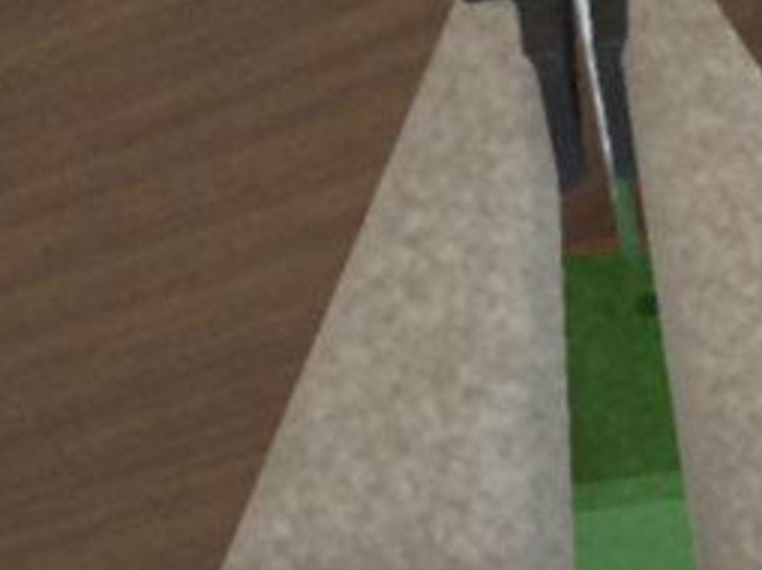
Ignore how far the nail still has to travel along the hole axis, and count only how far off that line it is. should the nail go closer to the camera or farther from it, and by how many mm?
closer to the camera, 3.3 mm

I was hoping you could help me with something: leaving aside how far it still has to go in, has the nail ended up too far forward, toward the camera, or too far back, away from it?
back

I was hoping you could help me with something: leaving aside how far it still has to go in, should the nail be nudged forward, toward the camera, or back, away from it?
forward

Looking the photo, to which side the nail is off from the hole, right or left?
Left

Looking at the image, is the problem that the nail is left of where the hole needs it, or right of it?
It's left of it.
